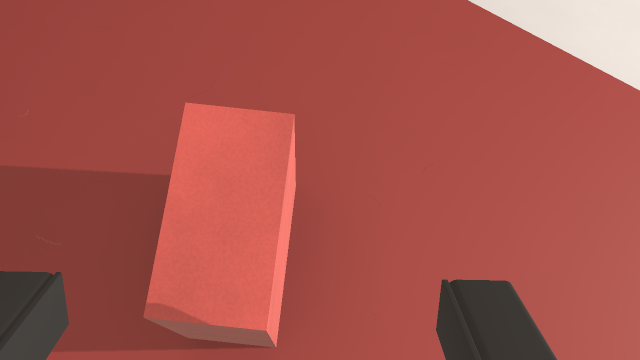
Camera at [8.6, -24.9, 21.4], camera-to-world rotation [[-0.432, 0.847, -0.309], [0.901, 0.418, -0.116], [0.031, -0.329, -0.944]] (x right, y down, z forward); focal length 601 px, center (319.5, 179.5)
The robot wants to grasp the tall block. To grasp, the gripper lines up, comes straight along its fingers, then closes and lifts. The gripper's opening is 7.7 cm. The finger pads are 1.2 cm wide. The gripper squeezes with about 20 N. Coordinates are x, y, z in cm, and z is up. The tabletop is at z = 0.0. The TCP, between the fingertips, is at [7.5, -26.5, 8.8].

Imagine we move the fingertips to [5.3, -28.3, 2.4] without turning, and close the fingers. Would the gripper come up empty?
No
